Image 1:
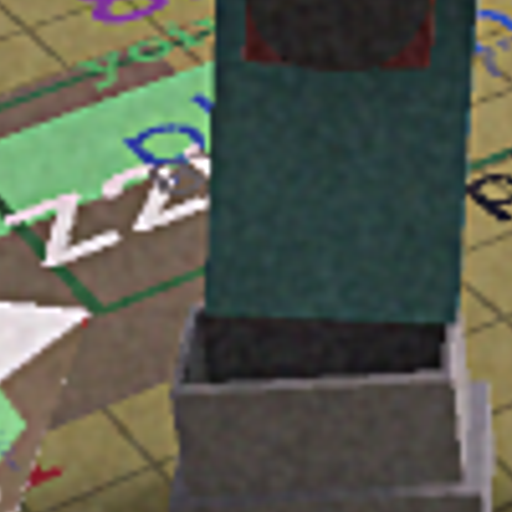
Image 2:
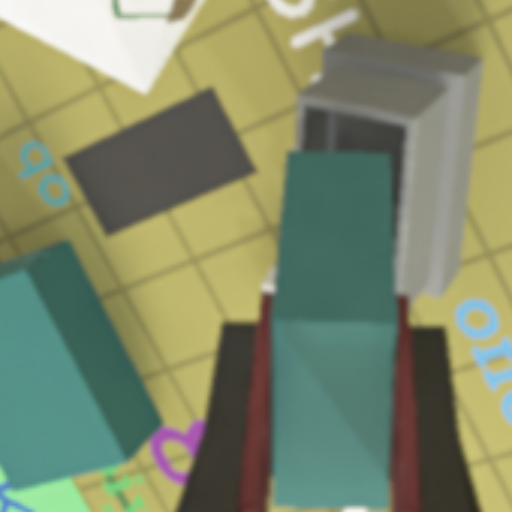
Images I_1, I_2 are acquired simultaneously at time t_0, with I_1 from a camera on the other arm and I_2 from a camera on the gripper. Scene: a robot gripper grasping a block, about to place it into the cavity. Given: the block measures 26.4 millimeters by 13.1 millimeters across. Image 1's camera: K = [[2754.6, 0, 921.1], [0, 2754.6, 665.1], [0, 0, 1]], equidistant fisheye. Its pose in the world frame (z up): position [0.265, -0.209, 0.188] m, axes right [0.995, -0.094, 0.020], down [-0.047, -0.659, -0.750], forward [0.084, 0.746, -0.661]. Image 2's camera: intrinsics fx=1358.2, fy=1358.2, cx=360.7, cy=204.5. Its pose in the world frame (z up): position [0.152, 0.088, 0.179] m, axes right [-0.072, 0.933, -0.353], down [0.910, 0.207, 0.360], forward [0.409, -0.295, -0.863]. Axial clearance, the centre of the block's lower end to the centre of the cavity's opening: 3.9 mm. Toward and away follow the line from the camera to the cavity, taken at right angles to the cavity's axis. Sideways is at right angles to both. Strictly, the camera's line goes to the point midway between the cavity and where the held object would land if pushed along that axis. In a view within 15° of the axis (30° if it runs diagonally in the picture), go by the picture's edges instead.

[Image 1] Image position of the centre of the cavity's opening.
(316, 339)
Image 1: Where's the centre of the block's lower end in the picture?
(335, 307)
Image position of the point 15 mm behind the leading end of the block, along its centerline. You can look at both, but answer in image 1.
(341, 167)
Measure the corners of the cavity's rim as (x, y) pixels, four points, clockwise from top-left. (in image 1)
(197, 308), (447, 294), (441, 371), (181, 385)
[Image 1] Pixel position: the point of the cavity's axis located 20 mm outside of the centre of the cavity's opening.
(295, 178)
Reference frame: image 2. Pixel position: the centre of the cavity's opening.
(347, 211)
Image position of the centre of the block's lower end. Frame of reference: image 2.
(336, 239)
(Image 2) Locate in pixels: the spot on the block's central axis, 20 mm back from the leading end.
(334, 328)
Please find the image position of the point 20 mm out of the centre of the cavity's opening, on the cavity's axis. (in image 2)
(287, 272)
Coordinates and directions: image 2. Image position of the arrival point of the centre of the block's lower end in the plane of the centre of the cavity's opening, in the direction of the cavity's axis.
(346, 228)
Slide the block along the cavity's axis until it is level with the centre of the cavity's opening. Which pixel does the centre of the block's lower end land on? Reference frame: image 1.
(338, 337)
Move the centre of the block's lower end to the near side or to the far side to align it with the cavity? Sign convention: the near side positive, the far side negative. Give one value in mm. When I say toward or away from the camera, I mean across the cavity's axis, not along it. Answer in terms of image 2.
+1.9
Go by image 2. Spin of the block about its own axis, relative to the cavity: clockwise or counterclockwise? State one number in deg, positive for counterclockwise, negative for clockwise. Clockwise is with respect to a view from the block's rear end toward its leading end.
+1.3
